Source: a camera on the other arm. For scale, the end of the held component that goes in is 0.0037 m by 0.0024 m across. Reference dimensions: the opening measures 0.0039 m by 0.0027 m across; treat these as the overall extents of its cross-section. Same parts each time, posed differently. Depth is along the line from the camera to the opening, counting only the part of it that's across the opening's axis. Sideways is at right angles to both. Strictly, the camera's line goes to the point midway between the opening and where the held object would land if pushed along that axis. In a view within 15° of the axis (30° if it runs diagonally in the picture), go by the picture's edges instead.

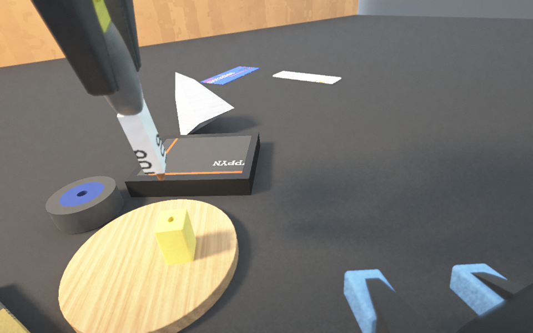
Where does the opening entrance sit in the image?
(170, 219)

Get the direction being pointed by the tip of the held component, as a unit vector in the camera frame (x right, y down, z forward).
[-0.04, 0.61, 0.79]

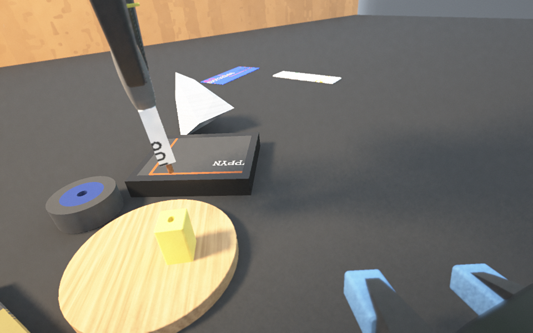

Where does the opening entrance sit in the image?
(170, 219)

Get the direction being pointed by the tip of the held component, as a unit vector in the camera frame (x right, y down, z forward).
[0.03, 0.71, 0.71]

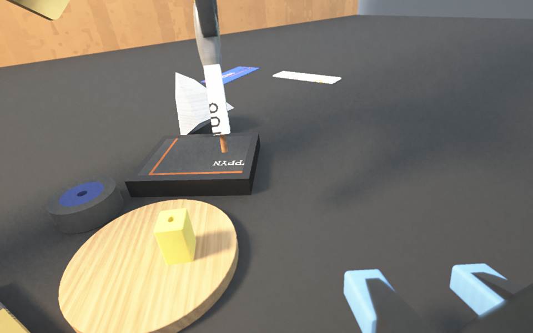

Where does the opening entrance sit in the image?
(170, 219)

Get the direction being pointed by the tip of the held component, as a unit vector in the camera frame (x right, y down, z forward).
[0.12, 0.98, 0.19]
